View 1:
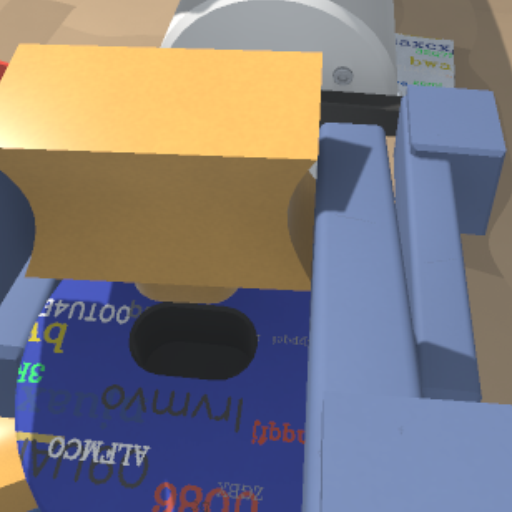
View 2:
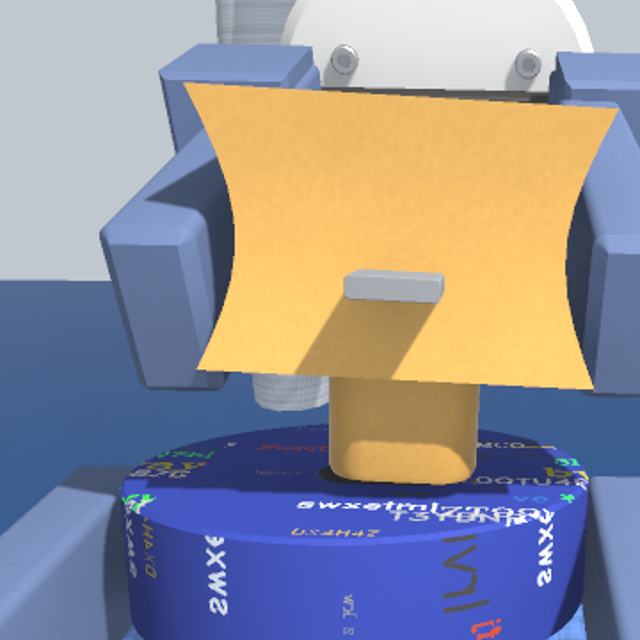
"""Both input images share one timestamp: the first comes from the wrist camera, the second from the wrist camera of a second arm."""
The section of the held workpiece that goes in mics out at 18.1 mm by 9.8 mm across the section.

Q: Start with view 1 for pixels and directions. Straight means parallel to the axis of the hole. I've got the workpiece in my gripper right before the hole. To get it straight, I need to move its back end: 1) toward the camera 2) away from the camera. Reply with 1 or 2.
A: 1
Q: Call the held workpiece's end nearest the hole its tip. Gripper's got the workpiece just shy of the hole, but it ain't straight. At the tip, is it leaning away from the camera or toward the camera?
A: Toward
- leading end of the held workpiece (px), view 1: [188, 277]
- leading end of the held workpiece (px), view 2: [402, 470]
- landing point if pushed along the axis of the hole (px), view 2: [402, 491]
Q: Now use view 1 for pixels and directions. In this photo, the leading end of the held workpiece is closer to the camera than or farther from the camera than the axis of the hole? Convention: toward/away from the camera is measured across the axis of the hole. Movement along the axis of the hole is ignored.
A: farther
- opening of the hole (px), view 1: [193, 339]
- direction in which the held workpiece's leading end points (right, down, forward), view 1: [0.02, 0.75, 0.66]
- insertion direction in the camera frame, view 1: [-0.01, 0.71, 0.71]
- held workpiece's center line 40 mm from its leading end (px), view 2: [410, 126]
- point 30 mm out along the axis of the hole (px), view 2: [392, 245]
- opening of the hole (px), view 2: [395, 472]
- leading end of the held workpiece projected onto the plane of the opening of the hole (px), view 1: [190, 285]
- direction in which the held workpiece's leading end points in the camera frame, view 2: [-0.05, 0.96, 0.27]
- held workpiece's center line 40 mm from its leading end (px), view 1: [157, 107]
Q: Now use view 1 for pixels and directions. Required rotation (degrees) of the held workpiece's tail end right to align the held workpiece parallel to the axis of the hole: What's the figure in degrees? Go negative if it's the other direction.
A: 1
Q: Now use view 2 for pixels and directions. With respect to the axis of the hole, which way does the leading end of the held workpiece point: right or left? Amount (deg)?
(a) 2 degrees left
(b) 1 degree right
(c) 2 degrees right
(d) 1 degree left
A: a
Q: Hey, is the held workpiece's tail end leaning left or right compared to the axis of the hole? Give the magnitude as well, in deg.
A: right, 2 degrees
